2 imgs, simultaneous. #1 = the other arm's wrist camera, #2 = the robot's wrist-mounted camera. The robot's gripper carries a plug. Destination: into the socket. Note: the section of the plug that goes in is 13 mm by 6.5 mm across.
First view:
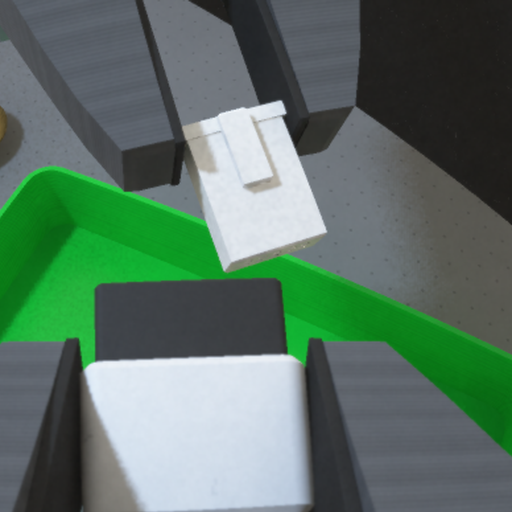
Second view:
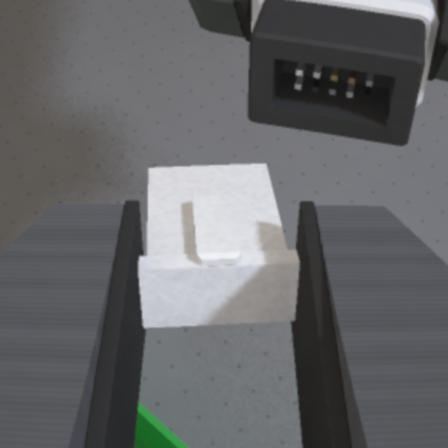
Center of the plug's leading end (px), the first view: (275, 254)
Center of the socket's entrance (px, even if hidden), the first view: (186, 300)
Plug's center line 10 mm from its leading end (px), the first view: (249, 183)
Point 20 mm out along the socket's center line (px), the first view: (179, 148)
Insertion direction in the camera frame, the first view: [0.05, 0.97, -0.24]
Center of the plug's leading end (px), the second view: (207, 189)
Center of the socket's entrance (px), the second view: (331, 92)
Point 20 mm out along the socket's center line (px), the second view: (305, 218)
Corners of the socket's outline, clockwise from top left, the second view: (274, 58), (395, 77), (386, 126), (271, 108)
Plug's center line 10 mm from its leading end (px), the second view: (213, 240)
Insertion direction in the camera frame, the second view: [0.22, -0.73, 0.65]
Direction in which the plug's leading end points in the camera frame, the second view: [-0.08, -0.58, 0.81]
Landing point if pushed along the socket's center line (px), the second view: (226, 136)
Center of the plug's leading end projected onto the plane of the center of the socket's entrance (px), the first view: (282, 323)
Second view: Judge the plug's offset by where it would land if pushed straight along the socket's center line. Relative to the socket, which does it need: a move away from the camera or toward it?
toward
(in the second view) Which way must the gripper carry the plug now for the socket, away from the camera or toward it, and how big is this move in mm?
Toward the camera, 10.8 mm.
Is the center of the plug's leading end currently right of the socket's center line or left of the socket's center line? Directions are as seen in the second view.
Left
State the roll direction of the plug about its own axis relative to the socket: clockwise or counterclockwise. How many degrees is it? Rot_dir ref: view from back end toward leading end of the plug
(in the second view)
Counterclockwise, 1.0°
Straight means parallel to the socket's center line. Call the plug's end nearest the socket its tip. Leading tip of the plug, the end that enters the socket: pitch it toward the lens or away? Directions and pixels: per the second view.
Toward the lens
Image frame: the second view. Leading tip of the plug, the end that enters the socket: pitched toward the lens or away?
Away
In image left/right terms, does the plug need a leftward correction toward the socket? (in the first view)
Yes
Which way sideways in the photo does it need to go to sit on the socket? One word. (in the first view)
left
